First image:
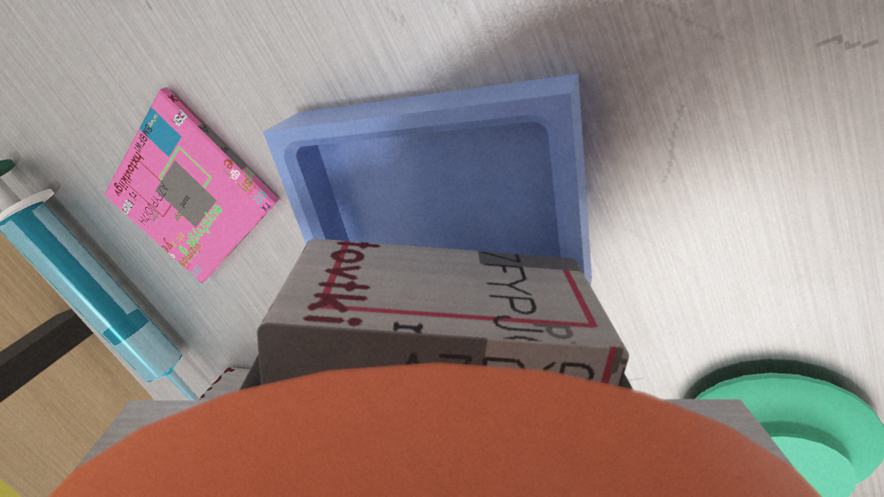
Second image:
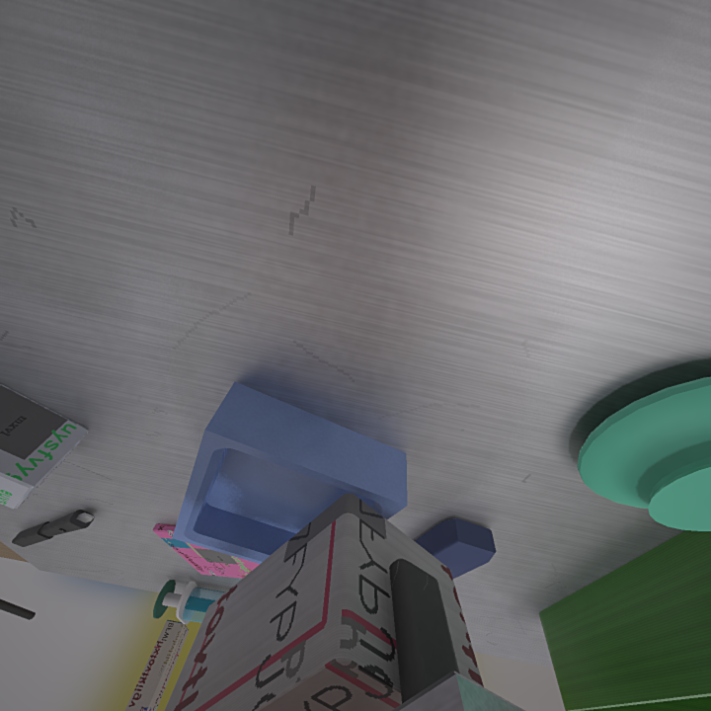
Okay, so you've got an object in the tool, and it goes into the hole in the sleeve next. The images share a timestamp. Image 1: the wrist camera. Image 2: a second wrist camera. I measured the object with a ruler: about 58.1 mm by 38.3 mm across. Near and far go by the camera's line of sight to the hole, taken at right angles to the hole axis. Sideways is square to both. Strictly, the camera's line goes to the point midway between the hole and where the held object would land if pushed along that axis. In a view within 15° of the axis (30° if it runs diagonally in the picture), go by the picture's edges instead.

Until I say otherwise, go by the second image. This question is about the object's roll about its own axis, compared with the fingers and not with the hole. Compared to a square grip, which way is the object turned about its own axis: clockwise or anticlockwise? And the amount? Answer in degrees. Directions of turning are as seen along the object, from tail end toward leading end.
5° clockwise
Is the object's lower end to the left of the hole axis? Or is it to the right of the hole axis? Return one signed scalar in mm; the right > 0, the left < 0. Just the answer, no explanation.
19.8
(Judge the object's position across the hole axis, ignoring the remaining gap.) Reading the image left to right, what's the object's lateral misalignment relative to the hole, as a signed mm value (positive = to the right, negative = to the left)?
+19.8 mm
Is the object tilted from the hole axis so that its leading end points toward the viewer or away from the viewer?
Away
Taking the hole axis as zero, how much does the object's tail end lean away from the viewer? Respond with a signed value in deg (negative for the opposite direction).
-20
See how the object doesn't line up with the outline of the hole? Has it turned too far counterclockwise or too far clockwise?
clockwise
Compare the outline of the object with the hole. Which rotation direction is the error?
Clockwise
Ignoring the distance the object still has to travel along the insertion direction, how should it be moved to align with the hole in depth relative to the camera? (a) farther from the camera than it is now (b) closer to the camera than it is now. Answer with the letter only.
b
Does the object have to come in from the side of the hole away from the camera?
Yes
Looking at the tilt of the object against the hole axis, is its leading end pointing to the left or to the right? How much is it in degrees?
1° left
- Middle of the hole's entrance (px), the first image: x=423, y=222
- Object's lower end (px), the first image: x=436, y=323
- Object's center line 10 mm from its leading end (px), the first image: x=436, y=350
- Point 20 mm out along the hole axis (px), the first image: x=389, y=269
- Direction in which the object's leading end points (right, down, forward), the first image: [-0.01, -0.42, 0.91]
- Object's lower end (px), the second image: x=325, y=590
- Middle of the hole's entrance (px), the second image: x=269, y=524
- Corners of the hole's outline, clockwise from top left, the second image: x=223, y=450, x=379, y=507, x=298, y=570, x=188, y=537
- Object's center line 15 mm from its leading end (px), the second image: x=319, y=658
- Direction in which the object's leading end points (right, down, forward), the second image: [0.00, -0.33, 0.94]
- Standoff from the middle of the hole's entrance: 12.8 mm
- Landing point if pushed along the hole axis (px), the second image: x=333, y=540
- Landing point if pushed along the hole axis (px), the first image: x=453, y=291
